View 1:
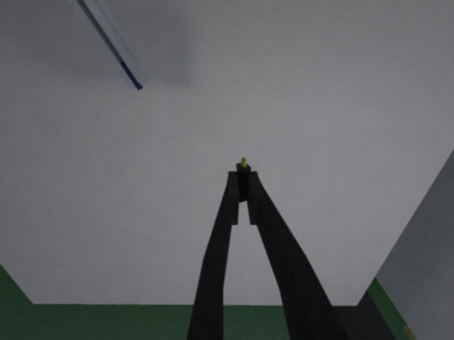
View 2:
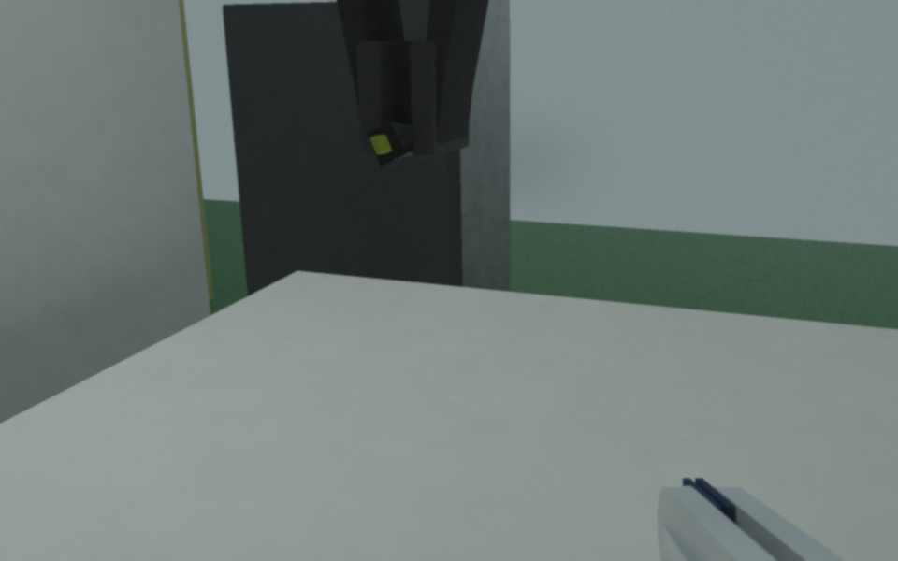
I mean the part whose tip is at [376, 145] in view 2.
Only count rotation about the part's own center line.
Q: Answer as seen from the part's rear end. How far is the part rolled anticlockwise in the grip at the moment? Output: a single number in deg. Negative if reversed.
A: -25

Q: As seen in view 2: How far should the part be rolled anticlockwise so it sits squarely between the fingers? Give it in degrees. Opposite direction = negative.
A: -25

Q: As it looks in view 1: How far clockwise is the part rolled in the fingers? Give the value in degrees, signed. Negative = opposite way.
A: -25

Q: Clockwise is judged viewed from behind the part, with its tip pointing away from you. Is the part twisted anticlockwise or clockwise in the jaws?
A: Clockwise

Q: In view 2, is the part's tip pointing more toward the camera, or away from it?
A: Toward
